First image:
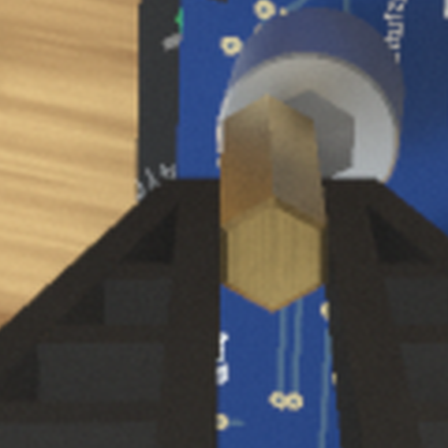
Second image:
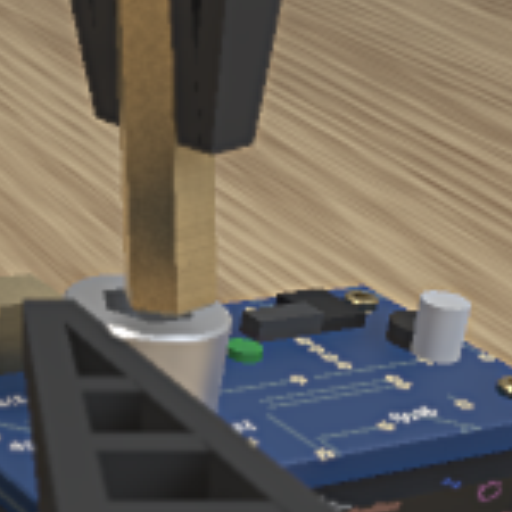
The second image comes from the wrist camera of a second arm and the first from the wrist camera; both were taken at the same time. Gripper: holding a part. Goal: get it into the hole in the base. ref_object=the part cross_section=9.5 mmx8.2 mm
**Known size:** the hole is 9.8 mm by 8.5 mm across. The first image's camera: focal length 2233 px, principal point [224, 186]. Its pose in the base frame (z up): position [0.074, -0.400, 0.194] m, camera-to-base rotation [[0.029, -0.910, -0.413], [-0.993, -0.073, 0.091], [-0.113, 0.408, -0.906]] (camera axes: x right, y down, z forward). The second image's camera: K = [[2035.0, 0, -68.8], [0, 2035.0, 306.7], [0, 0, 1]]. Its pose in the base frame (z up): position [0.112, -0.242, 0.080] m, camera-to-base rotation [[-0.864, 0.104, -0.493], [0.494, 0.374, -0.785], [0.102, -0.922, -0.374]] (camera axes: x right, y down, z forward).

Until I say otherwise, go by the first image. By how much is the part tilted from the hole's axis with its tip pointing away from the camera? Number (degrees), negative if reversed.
8.5
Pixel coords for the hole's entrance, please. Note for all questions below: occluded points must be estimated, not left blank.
[307, 139]
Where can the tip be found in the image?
[267, 143]
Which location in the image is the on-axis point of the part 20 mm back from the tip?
[270, 209]
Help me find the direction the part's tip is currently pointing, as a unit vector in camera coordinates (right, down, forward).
[0.00, -0.29, 0.96]
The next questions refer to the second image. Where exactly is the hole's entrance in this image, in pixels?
[147, 304]
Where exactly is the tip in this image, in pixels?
[170, 301]
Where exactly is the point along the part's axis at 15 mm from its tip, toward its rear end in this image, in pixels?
[166, 152]
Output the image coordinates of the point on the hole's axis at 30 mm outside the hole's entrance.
[193, 5]
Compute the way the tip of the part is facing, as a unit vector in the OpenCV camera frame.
[0.06, 0.93, 0.35]
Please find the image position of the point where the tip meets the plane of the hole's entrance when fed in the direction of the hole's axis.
[168, 317]
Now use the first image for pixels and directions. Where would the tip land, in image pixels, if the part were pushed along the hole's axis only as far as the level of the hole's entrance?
[269, 136]
